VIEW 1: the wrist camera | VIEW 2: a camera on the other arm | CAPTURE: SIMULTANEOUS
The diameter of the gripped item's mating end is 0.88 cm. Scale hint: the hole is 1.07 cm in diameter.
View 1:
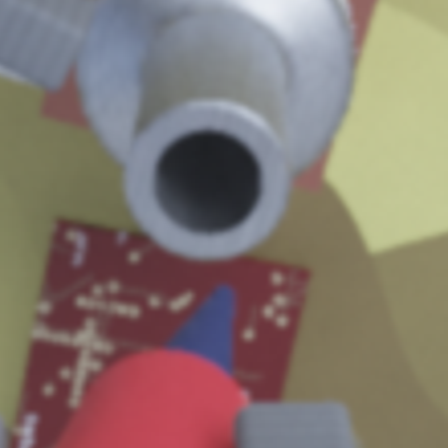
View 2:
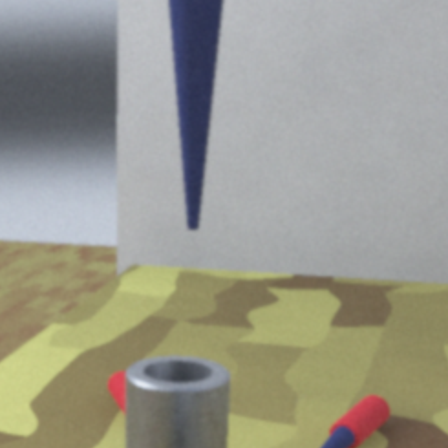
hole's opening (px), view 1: (207, 182)
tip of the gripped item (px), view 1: (223, 294)
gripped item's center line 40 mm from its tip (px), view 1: (167, 436)
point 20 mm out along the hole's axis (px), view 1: (203, 247)
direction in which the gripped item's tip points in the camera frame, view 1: [0.09, -0.19, 0.98]
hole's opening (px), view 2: (177, 371)
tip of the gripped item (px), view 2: (193, 228)
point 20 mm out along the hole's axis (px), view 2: (180, 244)
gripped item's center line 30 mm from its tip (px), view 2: (195, 20)
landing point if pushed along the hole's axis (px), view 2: (189, 363)
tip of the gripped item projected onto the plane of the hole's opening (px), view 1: (226, 219)
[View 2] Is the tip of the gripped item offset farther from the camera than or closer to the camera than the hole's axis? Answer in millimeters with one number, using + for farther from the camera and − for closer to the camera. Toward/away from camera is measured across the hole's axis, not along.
3.8
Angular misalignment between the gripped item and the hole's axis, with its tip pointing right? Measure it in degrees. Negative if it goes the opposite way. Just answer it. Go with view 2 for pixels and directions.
1
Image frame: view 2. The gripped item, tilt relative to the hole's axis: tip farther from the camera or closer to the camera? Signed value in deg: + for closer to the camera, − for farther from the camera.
-7
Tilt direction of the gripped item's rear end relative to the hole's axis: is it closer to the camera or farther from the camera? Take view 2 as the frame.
closer
